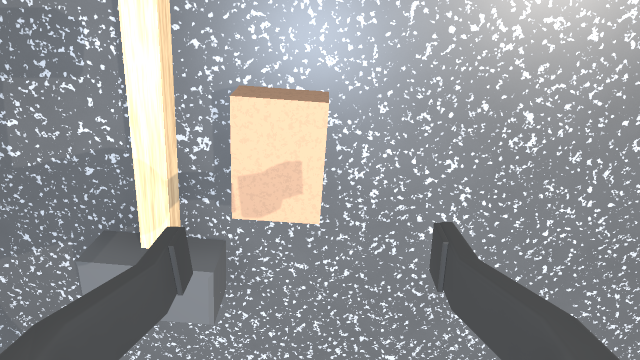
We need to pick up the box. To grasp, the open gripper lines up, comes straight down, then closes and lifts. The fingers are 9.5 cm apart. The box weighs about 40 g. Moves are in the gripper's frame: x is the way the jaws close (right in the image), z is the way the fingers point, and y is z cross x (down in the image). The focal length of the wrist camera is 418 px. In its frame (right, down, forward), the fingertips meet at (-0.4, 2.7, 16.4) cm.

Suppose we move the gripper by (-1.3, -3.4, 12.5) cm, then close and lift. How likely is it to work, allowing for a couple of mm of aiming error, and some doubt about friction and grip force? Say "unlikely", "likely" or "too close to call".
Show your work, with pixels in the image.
Open fingertips: (219, 95) and (368, 92)
Their height above the table: 1.6 cm
Way in: clear.
The fingers overlap it by 1.6 cm from their tips.
Width at the pads: 6.1 cm
Once gripped, the pads press on it about 5° from head-on.
Weight: about 40 g
Center of mass: (279, 155), 3.9 cm horizontally from the middle of where it's gripped
The pads can hold that.
Answer: likely

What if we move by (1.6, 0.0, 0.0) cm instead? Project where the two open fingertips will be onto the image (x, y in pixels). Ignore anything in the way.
(229, 249) and (471, 246)

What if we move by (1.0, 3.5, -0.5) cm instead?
(221, 327) and (450, 324)

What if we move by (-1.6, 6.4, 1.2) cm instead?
(183, 348) and (380, 346)

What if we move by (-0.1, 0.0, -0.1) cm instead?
(186, 252) and (430, 248)
